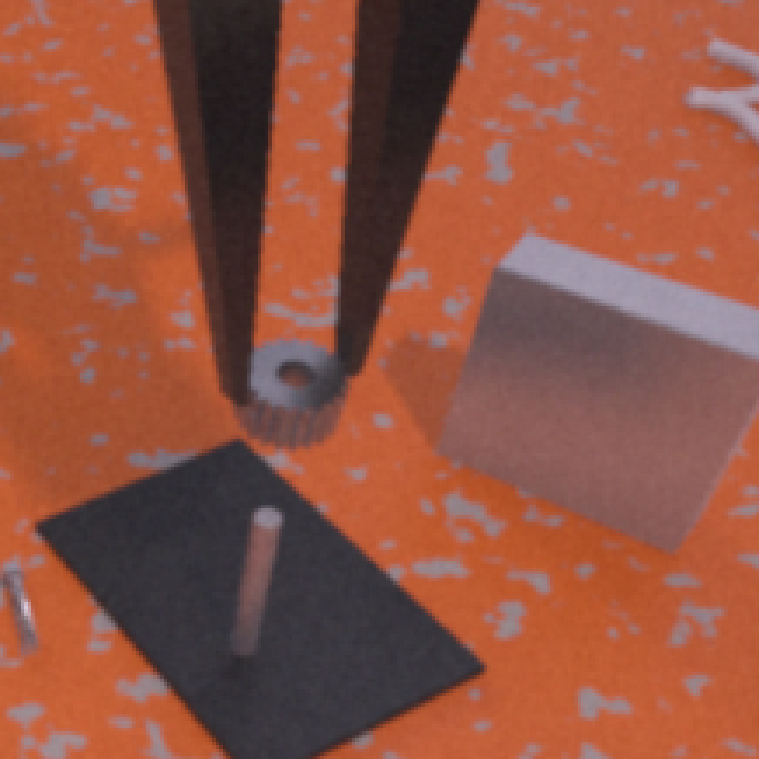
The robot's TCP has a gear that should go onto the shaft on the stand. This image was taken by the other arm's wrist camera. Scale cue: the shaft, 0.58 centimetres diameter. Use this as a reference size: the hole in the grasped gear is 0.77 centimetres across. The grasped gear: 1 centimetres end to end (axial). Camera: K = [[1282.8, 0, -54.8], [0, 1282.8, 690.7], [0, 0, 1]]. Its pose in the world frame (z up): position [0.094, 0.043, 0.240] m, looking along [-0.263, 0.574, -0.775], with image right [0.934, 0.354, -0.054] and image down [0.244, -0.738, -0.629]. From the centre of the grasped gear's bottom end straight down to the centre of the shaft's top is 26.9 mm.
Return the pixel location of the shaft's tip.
(267, 516)
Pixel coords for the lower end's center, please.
(284, 413)
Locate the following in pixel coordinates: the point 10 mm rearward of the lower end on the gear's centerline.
(295, 375)
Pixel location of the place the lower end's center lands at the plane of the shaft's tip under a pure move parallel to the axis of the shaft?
(266, 513)
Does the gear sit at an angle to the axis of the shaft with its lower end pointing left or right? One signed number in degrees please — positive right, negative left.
-3
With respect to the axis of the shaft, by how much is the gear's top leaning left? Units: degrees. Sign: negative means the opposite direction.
-3
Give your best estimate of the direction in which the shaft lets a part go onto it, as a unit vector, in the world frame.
[0.00, 0.00, -1.00]
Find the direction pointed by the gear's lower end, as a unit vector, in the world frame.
[-0.06, 0.07, -1.00]
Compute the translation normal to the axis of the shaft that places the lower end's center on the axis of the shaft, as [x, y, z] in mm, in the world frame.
[0.5, -0.7, 0.0]
